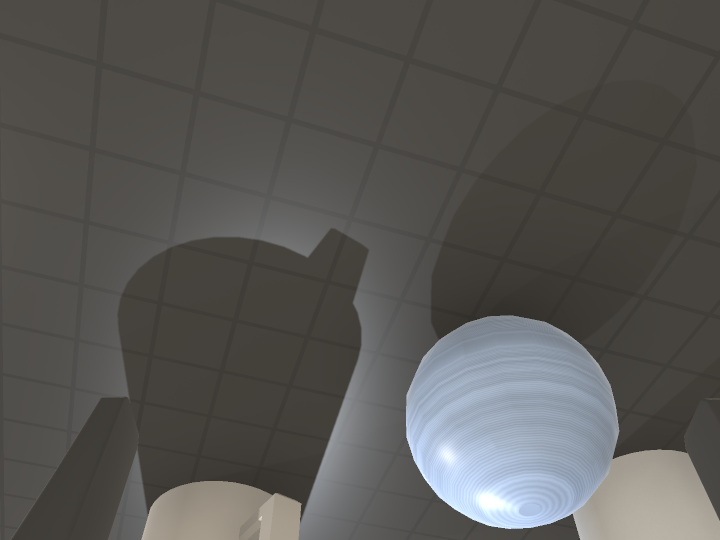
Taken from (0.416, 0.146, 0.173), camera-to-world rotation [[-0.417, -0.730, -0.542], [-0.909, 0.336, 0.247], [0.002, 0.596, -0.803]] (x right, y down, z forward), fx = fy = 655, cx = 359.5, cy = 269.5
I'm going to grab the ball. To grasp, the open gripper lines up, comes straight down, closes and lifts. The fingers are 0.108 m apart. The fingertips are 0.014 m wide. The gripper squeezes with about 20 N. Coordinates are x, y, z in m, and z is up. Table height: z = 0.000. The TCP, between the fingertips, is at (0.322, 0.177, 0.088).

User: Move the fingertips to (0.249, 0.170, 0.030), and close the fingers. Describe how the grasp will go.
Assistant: It's held firmly, and lifts cleanly.

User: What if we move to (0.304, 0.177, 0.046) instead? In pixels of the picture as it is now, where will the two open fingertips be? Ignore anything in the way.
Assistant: (221, 332) and (635, 334)

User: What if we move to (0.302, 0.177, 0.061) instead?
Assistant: (213, 381) and (658, 382)

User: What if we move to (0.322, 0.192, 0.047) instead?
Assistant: (127, 306) and (560, 308)

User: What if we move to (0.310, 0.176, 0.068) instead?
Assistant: (194, 379) and (667, 381)
